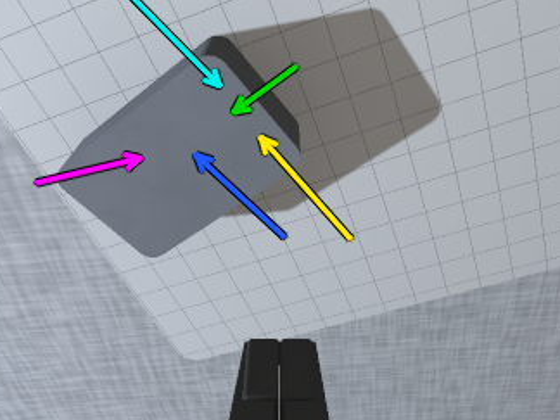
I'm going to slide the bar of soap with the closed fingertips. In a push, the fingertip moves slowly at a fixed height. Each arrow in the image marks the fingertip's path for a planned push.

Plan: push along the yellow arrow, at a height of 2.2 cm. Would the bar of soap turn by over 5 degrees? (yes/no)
yes
